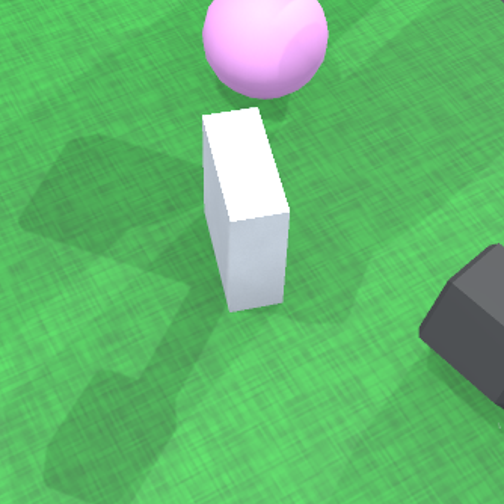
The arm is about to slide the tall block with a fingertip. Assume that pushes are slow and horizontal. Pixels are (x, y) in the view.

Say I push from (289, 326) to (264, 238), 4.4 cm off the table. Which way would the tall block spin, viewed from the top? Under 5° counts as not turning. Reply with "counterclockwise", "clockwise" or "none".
none
